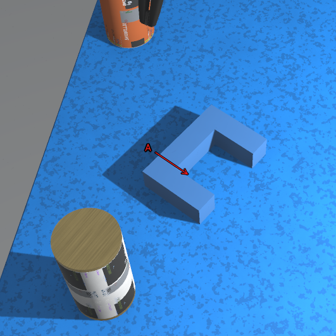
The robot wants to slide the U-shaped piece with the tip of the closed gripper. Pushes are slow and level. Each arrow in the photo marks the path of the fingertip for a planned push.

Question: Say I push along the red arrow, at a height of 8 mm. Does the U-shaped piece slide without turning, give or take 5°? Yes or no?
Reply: No
